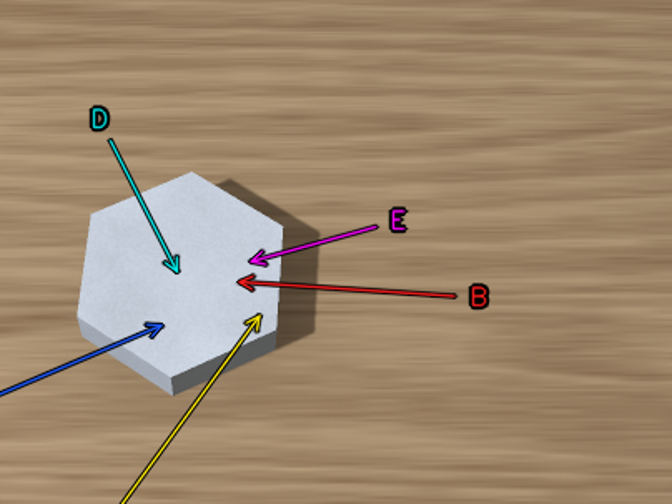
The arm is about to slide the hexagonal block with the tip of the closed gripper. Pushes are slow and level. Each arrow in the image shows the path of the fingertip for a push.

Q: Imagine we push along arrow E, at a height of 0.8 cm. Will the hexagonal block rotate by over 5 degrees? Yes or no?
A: No
